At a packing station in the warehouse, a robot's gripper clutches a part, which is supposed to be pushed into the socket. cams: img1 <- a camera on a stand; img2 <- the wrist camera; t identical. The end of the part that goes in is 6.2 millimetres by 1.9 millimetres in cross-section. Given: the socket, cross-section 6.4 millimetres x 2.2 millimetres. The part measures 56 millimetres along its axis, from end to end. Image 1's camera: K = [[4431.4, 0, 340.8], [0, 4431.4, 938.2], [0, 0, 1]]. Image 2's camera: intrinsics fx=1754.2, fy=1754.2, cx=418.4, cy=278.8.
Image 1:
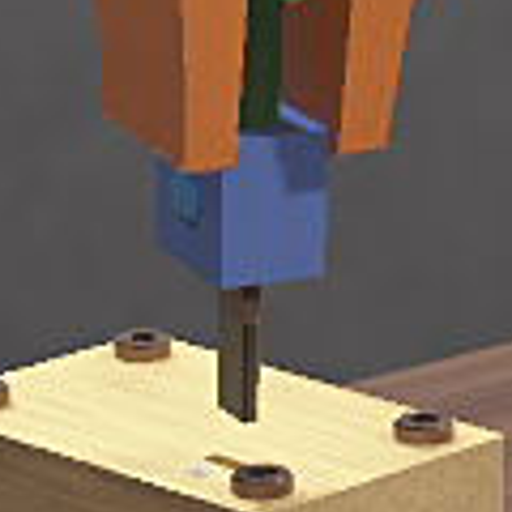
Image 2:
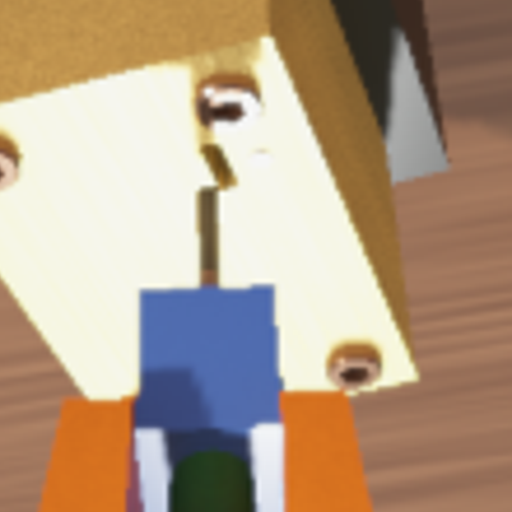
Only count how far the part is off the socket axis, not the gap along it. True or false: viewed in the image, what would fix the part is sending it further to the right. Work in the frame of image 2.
True
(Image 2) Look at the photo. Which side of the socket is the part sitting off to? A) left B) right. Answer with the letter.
A
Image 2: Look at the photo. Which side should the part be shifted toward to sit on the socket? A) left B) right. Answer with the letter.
B
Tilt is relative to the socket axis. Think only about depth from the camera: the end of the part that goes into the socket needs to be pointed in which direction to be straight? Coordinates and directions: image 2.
Toward the camera
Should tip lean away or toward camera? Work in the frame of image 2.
toward
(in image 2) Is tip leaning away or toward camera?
away
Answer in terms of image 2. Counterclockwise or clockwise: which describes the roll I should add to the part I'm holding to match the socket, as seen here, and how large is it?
Counterclockwise, 17.1°.
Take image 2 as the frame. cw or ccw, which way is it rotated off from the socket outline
cw
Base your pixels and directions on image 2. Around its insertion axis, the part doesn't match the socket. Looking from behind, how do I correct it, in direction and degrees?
Counter-clockwise by 17.1°
